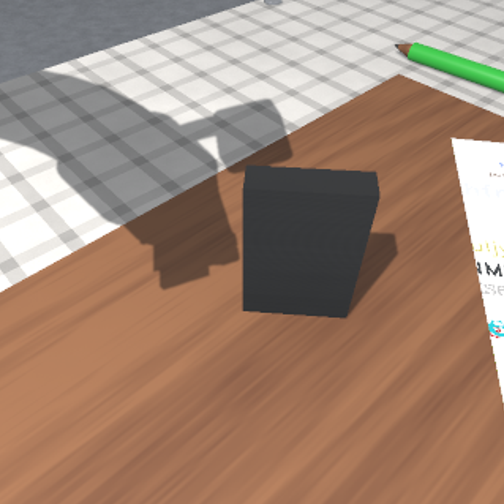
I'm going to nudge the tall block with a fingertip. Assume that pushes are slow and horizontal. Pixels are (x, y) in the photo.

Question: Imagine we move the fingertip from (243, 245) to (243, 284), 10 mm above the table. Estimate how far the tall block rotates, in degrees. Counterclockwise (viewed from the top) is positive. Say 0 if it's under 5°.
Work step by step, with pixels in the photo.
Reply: In the photo, it goes mostly down.
The center of mass is at (301, 249). Projected to the push's height, it's at (296, 289).
The push's line passes left of the center of mass.
Pushing down, left of the center of mass, turns it counterclockwise.
Answer: 26
